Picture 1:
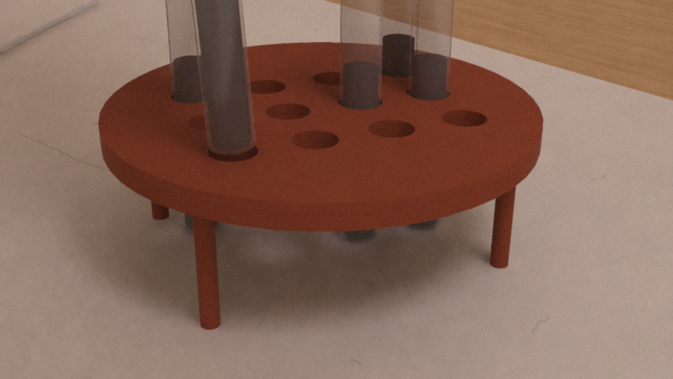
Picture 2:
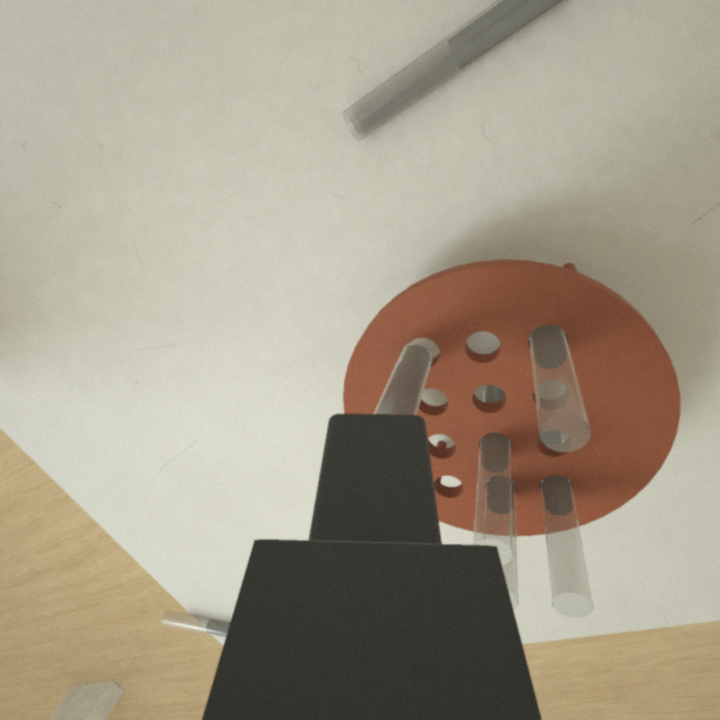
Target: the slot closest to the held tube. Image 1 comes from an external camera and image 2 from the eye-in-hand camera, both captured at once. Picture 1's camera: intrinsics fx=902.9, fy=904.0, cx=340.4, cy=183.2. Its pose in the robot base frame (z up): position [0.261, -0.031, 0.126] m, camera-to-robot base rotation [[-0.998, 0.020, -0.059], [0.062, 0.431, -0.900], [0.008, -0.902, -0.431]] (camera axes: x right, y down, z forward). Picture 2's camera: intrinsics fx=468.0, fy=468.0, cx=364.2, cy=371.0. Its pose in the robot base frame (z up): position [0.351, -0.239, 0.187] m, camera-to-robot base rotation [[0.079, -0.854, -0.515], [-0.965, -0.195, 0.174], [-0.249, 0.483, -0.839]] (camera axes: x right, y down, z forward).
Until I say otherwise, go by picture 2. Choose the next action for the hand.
Tilt the held tube's rear end 3° to the far side, pivoting on its tip. Shift the held tube 2 mm right. Then slide it straight in.
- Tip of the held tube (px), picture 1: (232, 146)
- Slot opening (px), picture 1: (233, 151)
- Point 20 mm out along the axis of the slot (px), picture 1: (229, 70)
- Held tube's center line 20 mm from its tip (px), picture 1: (223, 64)
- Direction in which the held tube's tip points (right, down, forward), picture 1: [0.05, 0.90, 0.44]
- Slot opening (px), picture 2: (422, 353)
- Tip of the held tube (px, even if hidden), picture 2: (417, 354)
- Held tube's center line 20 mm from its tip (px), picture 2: (407, 380)
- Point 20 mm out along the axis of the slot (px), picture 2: (413, 381)
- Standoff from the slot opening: 2 mm
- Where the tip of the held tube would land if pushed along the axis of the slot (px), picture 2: (418, 352)
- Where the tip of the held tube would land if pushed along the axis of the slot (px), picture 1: (232, 154)

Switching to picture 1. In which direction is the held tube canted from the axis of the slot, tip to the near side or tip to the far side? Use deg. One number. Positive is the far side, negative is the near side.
0
